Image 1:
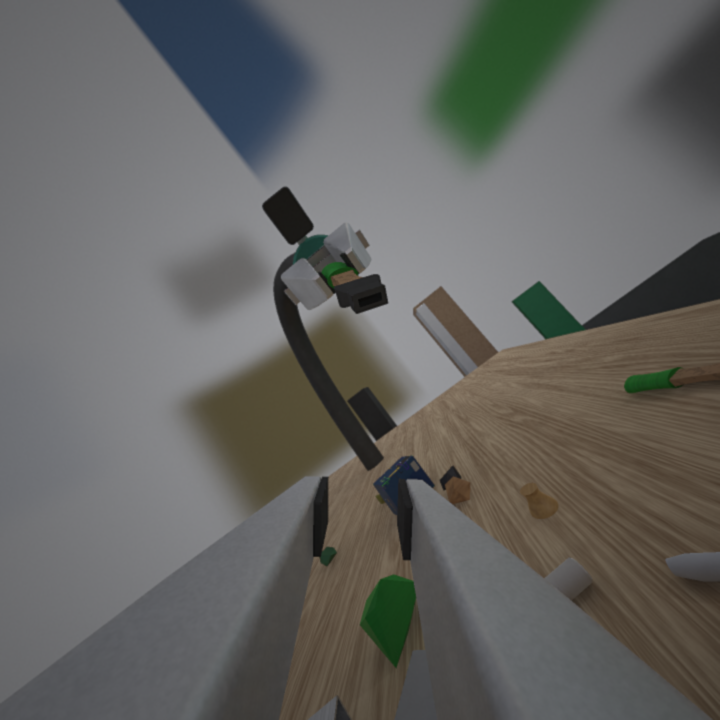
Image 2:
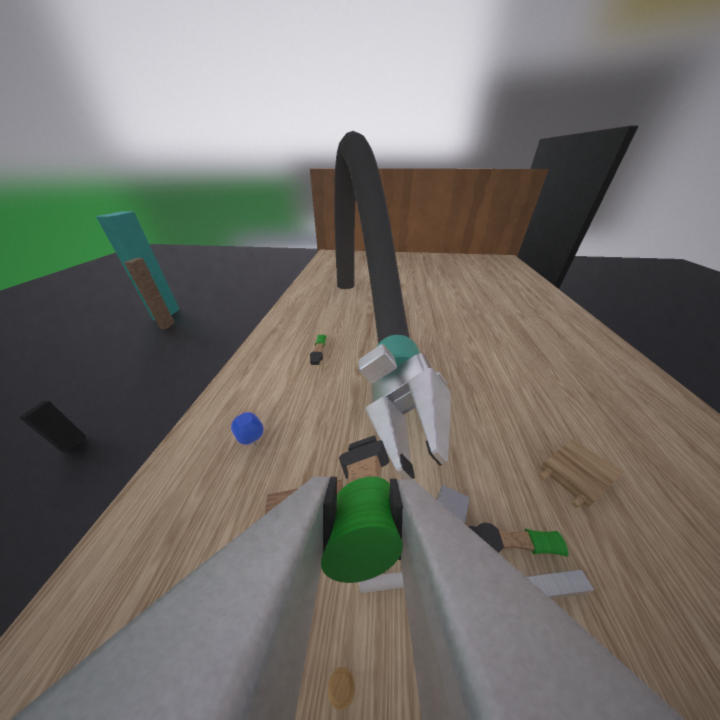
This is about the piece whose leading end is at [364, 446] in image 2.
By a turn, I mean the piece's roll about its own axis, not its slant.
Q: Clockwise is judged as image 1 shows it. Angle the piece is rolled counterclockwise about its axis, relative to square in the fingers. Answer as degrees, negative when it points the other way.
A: -21

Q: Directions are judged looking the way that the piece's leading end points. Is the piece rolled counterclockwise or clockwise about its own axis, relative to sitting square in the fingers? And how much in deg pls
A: 21° counterclockwise

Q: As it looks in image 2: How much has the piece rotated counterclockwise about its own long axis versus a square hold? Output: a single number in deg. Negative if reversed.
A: 21
